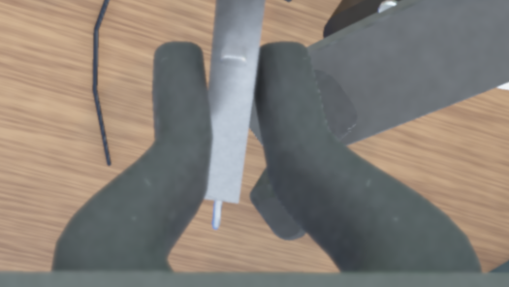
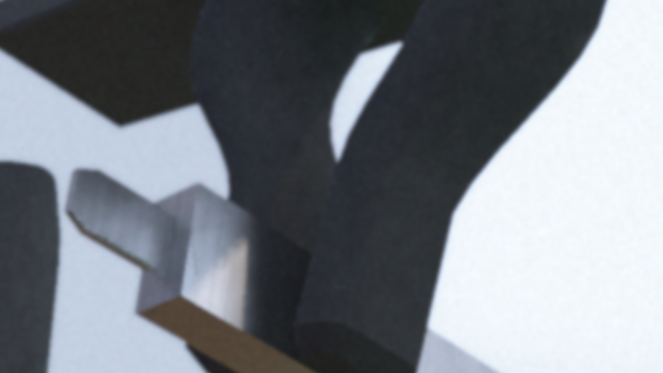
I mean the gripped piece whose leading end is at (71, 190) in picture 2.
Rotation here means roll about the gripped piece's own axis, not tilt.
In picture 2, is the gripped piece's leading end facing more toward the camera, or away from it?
toward

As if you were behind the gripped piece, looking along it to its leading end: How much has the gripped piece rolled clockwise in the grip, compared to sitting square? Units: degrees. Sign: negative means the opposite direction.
+10
